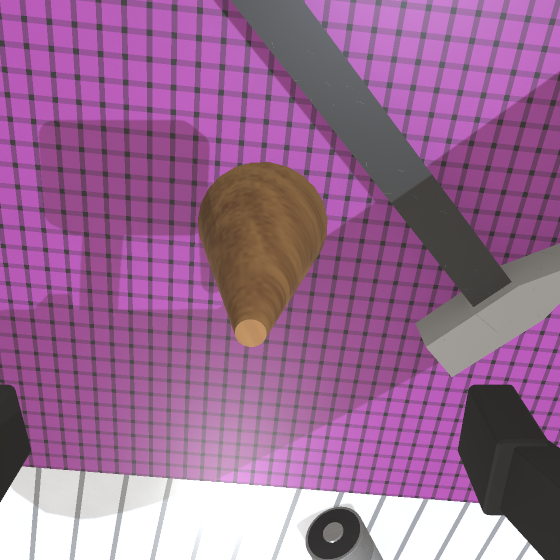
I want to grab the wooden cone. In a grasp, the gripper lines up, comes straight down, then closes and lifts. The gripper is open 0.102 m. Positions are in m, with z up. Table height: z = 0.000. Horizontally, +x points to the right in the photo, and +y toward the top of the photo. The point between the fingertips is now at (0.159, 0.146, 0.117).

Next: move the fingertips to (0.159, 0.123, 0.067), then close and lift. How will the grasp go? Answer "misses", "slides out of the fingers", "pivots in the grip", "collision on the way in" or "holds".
misses

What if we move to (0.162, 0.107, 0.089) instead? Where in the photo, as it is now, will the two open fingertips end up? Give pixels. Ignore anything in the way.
(98, 459) and (425, 460)

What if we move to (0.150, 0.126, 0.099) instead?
(36, 434) and (401, 434)

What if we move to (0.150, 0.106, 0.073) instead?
(78, 426) and (378, 426)

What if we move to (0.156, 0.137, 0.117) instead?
(18, 448) and (443, 449)

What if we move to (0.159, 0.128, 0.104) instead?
(61, 441) and (439, 441)
